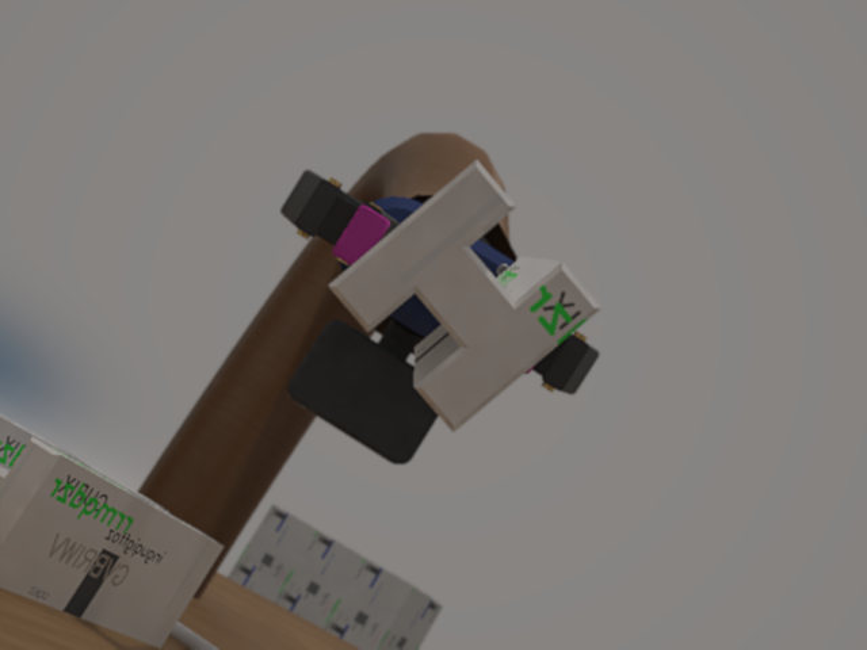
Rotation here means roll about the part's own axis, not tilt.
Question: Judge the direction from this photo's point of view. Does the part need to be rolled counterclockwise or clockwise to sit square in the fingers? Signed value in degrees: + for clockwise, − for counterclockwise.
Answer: -18

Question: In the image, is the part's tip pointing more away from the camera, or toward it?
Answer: toward
